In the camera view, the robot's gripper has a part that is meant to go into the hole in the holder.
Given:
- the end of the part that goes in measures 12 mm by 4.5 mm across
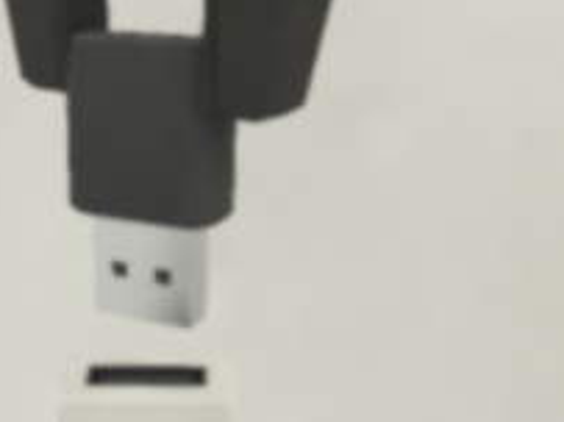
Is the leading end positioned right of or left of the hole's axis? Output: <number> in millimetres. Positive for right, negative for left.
+0.5
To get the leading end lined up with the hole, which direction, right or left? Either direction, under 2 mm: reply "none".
none
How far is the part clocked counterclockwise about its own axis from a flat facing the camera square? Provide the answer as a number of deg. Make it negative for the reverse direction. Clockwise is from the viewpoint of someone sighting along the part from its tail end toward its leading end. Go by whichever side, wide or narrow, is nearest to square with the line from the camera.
-28
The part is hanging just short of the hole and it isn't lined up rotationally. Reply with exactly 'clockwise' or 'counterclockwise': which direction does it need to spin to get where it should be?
counterclockwise
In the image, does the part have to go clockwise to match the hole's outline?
No.
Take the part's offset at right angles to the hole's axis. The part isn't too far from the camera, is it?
Yes, it is.
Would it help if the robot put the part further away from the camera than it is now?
No
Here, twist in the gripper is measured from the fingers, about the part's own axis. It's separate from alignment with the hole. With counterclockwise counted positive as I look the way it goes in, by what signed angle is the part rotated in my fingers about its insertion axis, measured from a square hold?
13°
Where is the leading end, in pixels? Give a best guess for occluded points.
(151, 314)
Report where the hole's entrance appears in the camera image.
(146, 375)
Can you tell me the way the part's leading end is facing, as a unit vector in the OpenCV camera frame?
[-0.01, 0.89, 0.46]
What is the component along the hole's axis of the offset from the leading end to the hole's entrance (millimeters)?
2.8 mm
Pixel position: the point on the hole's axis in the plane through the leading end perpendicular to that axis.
(146, 351)
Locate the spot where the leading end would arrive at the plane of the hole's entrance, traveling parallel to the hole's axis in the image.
(151, 337)
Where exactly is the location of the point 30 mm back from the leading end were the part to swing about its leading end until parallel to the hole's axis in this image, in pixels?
(149, 44)
